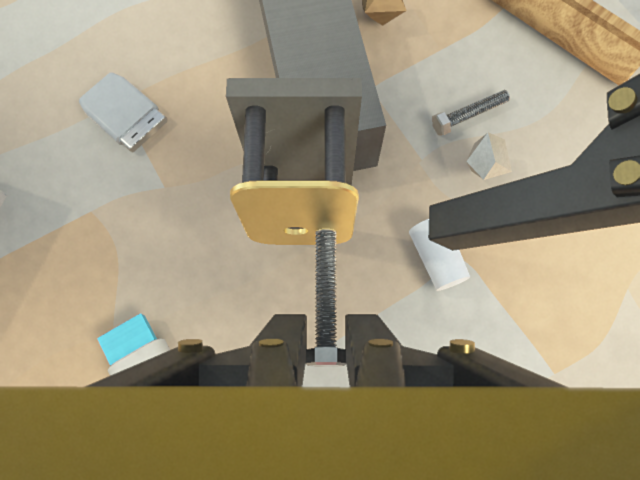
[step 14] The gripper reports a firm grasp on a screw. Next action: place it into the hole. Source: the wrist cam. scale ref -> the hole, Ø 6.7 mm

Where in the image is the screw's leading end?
[325, 231]

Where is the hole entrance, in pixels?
[295, 230]

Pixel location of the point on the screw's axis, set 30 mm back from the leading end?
[325, 341]

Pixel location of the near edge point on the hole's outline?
[295, 226]

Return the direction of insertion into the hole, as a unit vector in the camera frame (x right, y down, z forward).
[0.00, -0.96, 0.29]

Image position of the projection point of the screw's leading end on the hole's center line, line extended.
[295, 231]

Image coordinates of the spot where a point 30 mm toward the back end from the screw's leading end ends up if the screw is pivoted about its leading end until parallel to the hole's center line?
[325, 341]

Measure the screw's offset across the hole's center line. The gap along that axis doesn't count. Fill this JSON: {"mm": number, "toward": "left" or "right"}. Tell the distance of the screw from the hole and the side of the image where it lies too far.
{"mm": 8, "toward": "right"}
